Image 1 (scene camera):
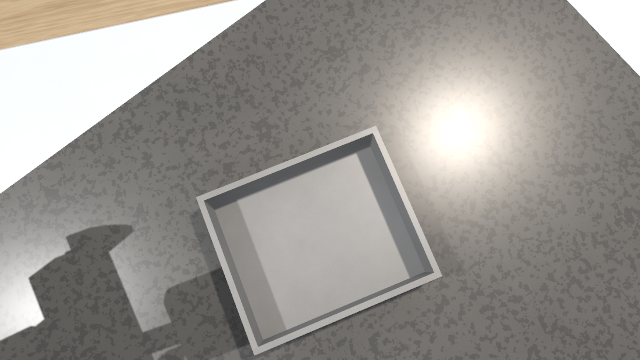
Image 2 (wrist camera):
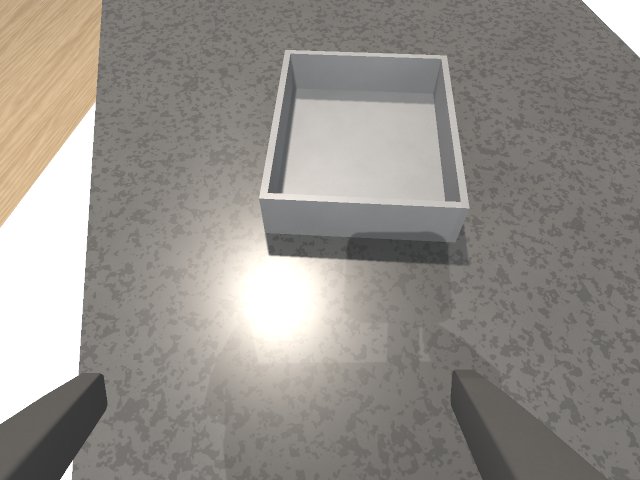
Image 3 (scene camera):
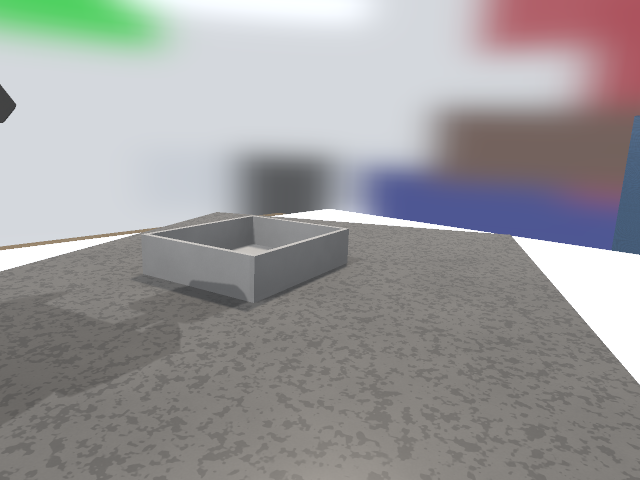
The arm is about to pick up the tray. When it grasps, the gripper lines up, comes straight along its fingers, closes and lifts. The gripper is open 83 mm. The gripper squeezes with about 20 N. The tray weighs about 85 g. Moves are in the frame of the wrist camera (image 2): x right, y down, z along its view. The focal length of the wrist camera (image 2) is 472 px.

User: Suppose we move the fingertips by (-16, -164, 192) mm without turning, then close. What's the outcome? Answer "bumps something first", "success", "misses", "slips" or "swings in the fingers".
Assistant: misses

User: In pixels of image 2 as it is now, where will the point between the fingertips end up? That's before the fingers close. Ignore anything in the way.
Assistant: (279, 40)

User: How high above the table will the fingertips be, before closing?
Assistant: 44 mm

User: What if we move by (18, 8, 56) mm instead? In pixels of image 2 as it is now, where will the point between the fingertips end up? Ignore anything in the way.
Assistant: (341, 359)

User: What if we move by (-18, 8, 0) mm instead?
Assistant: (203, 421)

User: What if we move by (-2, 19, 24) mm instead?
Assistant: (278, 425)

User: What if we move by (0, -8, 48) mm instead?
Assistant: (291, 319)

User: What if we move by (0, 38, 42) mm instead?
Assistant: (289, 462)

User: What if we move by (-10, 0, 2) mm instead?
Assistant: (237, 385)

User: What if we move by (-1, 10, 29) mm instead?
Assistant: (284, 391)
